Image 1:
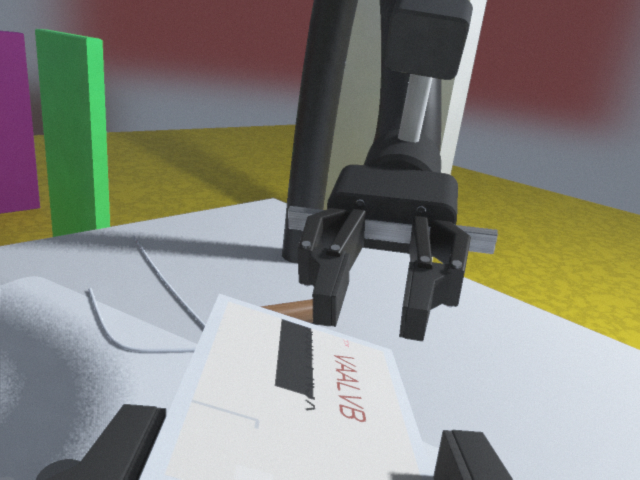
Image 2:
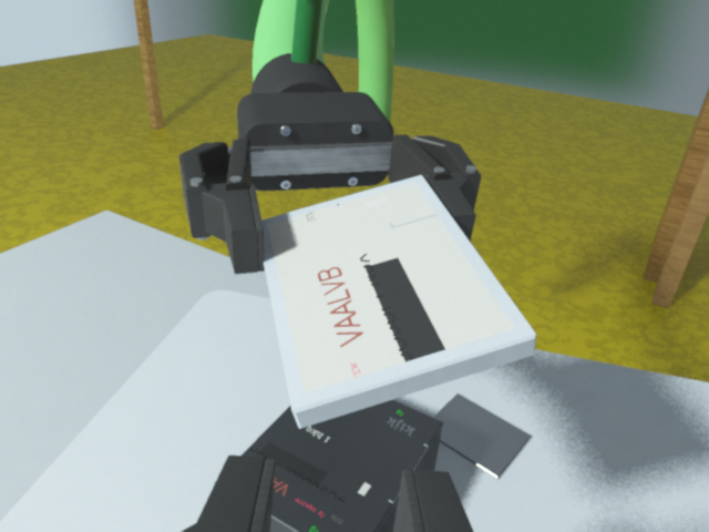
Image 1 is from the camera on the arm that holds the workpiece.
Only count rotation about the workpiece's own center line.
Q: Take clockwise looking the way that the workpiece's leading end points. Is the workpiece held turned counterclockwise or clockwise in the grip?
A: clockwise
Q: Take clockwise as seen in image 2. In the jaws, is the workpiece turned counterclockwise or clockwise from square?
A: counterclockwise
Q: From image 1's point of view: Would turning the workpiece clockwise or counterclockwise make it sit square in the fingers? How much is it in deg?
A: counterclockwise, 14.2°
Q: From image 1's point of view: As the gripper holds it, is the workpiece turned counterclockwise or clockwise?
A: clockwise
